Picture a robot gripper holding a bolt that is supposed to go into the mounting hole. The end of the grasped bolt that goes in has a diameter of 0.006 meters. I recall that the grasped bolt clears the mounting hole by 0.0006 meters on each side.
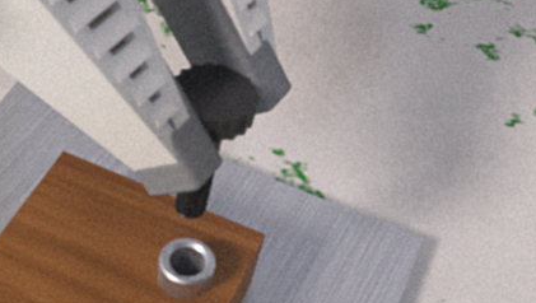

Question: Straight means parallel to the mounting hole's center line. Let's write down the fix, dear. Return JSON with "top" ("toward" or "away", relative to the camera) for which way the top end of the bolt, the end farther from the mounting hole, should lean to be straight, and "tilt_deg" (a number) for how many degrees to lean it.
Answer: {"top": "toward", "tilt_deg": 3.7}
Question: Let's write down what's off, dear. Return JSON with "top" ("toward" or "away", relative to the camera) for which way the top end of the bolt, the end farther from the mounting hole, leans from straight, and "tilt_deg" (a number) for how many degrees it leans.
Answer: {"top": "away", "tilt_deg": 3.7}
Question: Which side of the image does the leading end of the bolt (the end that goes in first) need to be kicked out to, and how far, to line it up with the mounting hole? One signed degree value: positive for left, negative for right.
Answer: -1.9°
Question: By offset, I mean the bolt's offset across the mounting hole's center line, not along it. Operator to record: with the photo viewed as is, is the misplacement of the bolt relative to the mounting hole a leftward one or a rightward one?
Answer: Leftward
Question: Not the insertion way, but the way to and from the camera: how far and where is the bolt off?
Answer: 2.5 mm too far from the camera
